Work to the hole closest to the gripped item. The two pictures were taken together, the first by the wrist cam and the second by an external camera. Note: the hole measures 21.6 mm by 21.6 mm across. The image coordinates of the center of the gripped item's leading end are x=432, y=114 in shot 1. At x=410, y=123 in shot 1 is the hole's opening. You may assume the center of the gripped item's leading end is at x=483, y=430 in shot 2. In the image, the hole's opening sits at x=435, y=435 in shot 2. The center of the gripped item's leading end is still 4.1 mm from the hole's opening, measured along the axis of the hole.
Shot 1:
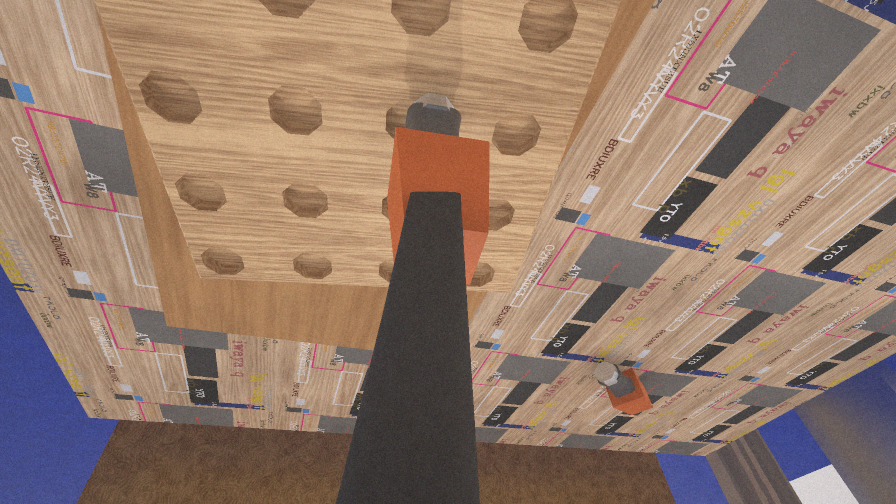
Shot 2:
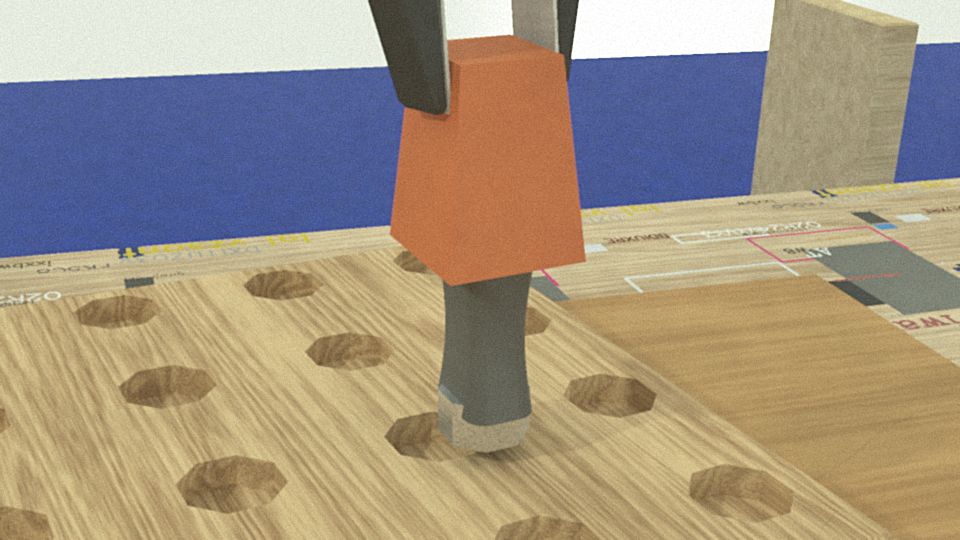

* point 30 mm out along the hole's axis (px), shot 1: x=410, y=159
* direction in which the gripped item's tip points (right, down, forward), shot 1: [-0.05, -0.71, 0.70]
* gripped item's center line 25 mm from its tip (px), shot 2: x=484, y=328
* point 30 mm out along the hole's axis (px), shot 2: x=438, y=314
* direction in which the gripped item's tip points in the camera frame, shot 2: [0.00, 0.93, 0.37]
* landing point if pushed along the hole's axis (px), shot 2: x=483, y=446
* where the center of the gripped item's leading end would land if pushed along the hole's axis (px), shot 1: x=432, y=110
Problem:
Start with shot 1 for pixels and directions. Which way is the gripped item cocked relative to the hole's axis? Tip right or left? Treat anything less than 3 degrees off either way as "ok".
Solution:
ok
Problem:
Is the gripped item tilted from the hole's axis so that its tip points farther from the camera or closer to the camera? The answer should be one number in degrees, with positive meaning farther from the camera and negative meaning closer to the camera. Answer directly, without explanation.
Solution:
-1.4
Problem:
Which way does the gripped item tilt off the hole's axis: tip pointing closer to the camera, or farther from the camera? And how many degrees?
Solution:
1.4 degrees closer
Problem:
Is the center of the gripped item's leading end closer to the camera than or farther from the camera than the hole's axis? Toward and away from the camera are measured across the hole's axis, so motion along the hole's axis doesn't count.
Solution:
closer
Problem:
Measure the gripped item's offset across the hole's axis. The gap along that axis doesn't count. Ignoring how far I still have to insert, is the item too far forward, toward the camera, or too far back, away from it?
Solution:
It's too far forward.
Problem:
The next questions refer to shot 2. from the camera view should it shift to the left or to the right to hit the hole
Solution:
to the left
